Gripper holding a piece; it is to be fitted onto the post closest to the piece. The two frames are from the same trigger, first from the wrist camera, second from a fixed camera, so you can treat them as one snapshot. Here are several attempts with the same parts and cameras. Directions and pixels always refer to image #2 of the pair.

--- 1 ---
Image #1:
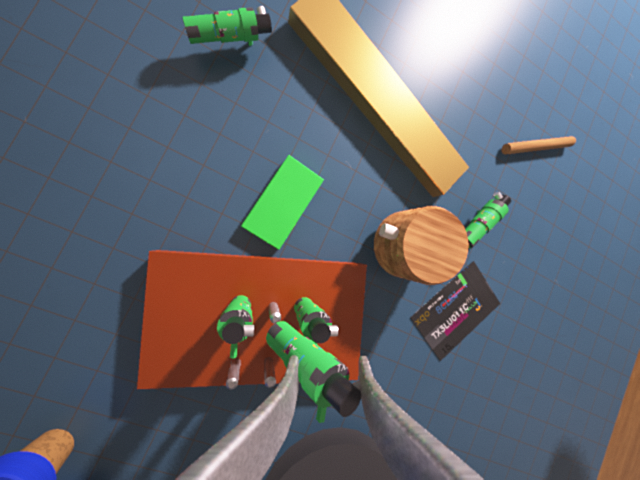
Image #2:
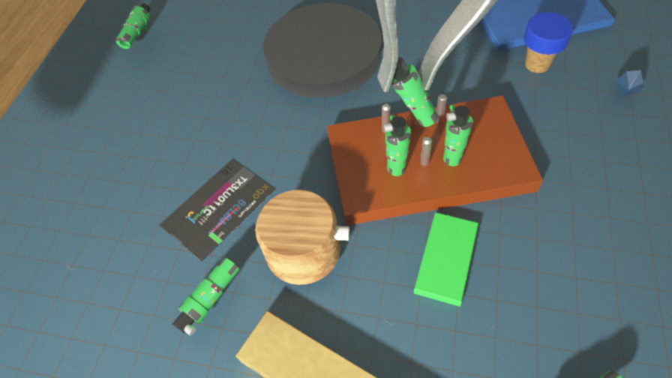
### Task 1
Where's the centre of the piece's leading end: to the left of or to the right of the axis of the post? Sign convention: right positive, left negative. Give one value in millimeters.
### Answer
-0.8

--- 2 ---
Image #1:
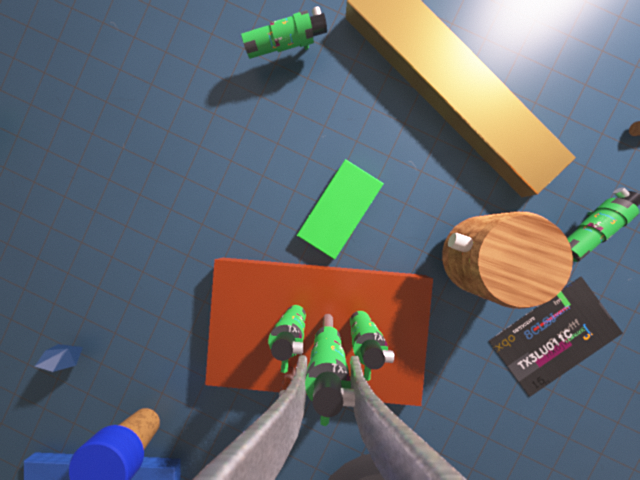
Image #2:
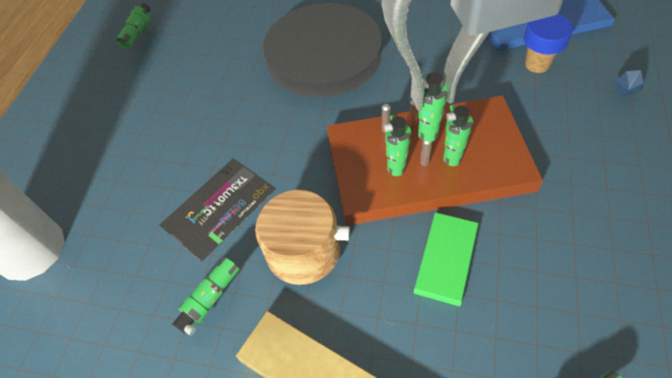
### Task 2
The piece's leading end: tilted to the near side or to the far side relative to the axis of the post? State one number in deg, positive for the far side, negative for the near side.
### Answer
0
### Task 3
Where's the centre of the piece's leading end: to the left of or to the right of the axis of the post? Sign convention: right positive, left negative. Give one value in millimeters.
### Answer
0.1
